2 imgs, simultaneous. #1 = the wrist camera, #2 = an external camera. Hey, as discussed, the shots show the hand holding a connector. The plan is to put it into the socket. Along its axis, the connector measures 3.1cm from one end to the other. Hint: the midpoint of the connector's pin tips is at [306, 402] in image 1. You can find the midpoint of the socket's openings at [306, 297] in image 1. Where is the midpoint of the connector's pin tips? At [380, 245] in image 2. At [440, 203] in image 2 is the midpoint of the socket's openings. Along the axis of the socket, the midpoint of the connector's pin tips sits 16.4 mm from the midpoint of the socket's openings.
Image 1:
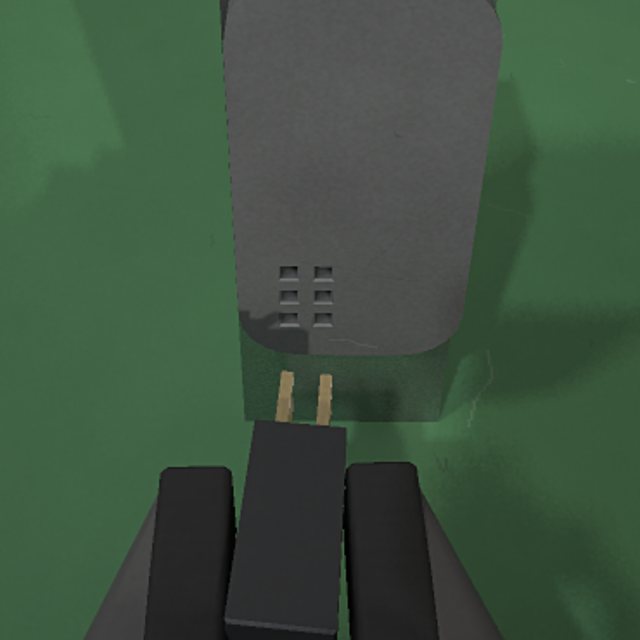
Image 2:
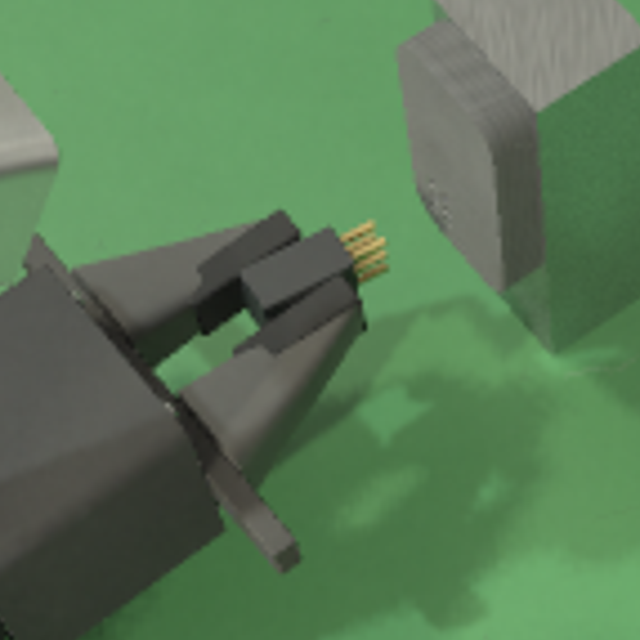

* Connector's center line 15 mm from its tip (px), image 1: [296, 512]
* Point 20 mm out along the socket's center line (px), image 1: [306, 422]
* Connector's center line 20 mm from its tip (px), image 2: [300, 286]
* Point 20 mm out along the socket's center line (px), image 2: [366, 251]
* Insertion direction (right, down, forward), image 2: [0.79, -0.55, 0.26]
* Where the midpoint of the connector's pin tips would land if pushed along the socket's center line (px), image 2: [440, 206]
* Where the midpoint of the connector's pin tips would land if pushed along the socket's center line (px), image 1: [306, 302]
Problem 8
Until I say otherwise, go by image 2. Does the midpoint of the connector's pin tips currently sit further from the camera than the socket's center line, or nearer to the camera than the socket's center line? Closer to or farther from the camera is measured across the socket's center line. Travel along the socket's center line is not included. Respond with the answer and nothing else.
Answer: Further
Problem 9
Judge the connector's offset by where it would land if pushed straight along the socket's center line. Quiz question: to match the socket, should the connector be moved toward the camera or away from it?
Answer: Toward it
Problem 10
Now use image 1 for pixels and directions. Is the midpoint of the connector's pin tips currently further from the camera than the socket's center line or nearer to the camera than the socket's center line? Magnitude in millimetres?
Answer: Further, 1.1 mm
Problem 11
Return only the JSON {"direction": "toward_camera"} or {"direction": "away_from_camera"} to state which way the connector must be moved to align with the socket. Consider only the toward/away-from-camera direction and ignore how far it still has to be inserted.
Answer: {"direction": "toward_camera"}
